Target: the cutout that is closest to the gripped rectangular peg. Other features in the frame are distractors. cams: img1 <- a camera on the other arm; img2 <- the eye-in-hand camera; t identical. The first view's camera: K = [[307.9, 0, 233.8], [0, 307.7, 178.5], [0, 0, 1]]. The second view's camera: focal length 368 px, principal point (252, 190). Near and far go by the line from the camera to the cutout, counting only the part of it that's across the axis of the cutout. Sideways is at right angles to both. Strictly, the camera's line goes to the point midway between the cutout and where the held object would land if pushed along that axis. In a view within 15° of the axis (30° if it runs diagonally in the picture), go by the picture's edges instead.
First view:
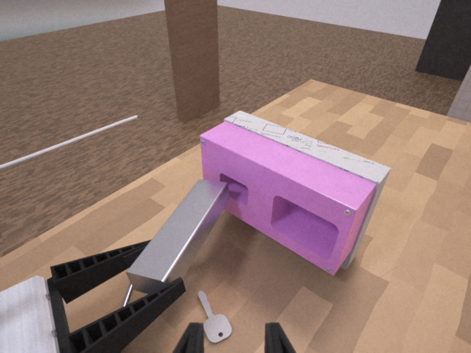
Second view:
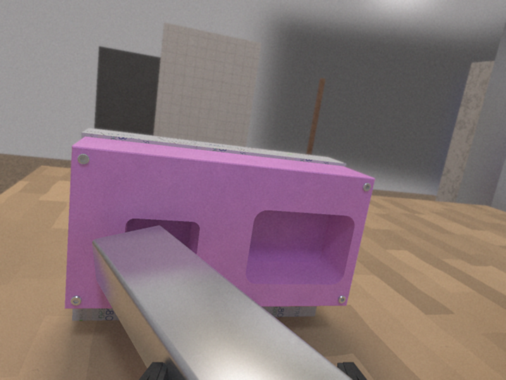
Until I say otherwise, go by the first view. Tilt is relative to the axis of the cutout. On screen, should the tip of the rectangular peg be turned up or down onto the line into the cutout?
down

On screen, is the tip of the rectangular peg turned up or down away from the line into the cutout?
up

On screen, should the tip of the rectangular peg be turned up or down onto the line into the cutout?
down

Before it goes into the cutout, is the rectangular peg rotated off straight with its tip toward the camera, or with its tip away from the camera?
It's rotated with its tip away from the camera.

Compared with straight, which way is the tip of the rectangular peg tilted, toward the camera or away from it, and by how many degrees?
Away from the camera, 14°

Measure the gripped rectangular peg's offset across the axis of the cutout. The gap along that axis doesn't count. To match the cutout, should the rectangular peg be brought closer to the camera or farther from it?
Closer

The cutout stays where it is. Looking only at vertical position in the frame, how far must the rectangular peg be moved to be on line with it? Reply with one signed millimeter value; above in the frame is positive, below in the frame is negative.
-12.2 mm

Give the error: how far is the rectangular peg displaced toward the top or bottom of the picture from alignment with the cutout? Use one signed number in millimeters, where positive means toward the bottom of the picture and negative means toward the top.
-12.2 mm

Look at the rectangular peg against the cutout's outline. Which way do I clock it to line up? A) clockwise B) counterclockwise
A

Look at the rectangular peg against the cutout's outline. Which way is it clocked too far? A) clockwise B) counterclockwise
B

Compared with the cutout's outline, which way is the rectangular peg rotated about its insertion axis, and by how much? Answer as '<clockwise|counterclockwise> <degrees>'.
counterclockwise 9
